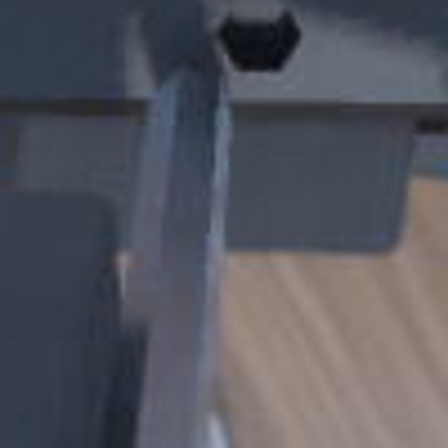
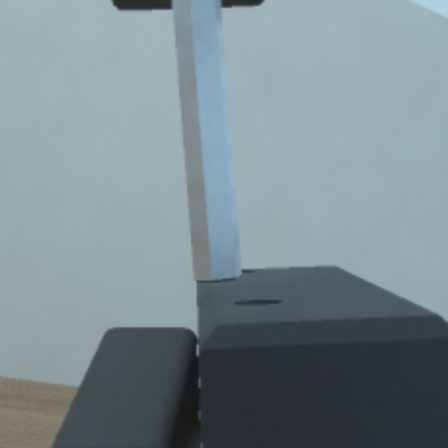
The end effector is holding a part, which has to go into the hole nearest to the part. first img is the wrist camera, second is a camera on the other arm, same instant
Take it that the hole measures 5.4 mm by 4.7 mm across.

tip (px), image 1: (191, 103)
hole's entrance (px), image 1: (259, 35)
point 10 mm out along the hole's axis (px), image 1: (253, 89)
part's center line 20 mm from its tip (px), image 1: (176, 249)
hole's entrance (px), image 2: (258, 302)
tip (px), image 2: (218, 280)
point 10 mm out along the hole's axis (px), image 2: (255, 199)
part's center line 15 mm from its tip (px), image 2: (206, 131)
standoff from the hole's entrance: 2.0 mm
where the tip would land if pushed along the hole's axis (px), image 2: (219, 300)
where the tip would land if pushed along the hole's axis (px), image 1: (193, 92)
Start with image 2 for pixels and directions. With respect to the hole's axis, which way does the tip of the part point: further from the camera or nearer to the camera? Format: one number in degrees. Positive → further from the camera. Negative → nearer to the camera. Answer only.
1
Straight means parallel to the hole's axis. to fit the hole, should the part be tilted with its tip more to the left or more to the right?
left
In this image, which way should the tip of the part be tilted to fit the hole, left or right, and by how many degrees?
Left, 3 degrees
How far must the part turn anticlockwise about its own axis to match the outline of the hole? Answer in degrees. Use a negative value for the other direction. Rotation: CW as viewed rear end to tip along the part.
15
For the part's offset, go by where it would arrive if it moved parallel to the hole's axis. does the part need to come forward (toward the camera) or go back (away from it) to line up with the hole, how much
forward, 3.9 mm
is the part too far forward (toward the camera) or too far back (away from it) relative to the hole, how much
too far back, 3.9 mm
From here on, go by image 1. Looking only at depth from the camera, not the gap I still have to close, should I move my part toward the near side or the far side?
Toward the near side.
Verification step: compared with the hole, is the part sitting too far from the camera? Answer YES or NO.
YES
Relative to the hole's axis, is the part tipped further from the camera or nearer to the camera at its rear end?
further
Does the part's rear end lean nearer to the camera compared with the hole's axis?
no
